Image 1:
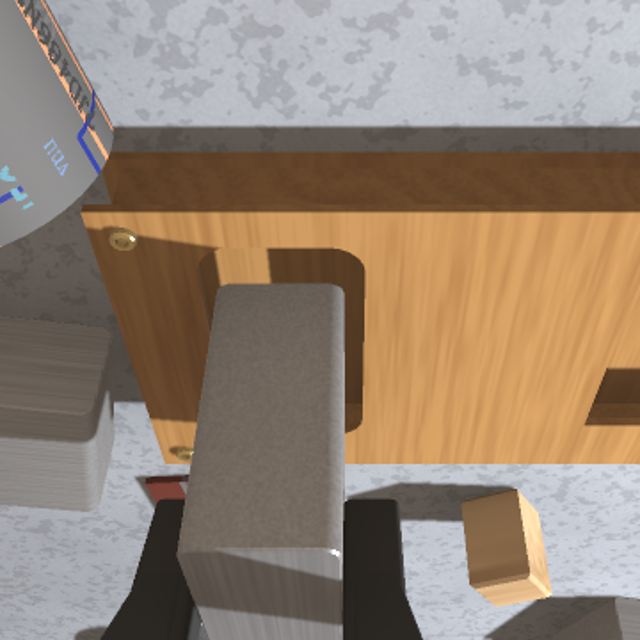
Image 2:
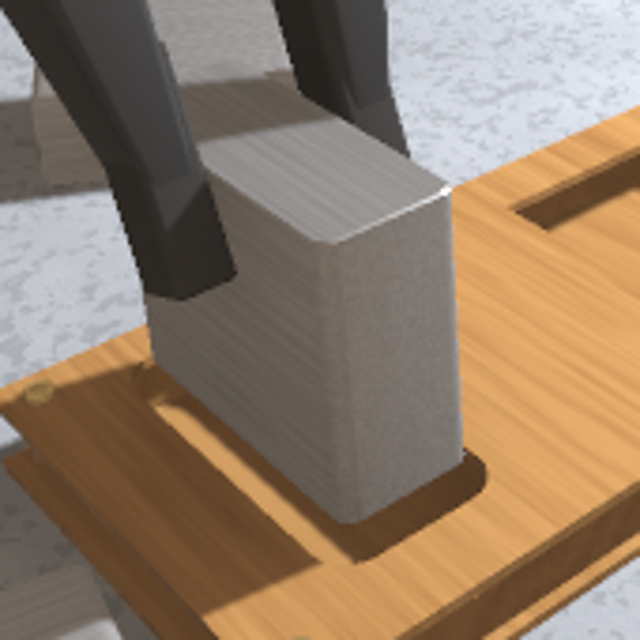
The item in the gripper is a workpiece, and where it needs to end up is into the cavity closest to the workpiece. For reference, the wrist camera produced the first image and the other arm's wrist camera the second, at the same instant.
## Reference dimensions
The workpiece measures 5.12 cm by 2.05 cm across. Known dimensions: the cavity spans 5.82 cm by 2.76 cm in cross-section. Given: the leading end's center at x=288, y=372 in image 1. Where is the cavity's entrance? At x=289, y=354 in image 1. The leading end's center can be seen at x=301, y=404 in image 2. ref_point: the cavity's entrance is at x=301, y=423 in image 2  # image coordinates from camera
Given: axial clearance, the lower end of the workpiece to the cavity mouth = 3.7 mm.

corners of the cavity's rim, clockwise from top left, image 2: x=114, y=372, x=272, y=300, x=506, y=478, x=338, y=579
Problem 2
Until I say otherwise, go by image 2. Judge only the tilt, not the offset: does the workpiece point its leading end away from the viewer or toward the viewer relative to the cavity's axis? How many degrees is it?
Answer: 0°
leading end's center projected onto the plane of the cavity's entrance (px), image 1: x=289, y=356
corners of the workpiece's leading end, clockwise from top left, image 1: x=215, y=281, x=343, y=281, x=345, y=443, x=244, y=443
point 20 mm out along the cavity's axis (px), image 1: x=282, y=453
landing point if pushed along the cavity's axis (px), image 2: x=303, y=425
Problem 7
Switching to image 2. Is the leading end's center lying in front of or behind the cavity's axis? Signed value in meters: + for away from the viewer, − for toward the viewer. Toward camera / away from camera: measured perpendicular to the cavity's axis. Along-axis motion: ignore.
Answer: -0.0005
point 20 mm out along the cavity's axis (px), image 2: x=289, y=307
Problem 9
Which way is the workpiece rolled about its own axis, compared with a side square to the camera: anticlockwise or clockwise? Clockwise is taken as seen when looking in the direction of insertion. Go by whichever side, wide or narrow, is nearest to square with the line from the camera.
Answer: anticlockwise
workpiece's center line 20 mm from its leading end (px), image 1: x=281, y=475
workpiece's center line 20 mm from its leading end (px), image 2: x=288, y=287
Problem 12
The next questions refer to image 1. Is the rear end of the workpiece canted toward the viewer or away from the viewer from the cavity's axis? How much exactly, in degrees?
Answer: 0°
